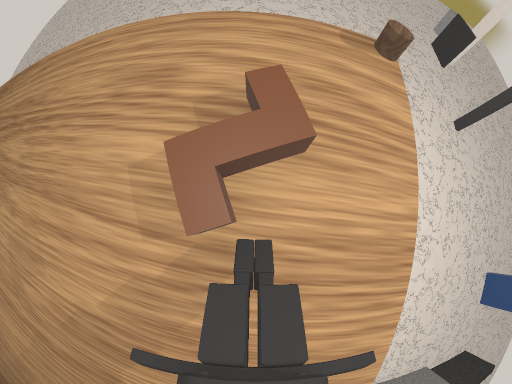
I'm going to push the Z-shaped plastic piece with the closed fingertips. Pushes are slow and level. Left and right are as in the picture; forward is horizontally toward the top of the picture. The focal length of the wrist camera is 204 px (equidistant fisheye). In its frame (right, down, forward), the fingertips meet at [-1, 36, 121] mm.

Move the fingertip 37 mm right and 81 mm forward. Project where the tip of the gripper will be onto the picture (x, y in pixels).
[307, 127]

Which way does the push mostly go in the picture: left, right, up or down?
up

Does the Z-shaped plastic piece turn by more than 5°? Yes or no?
Yes
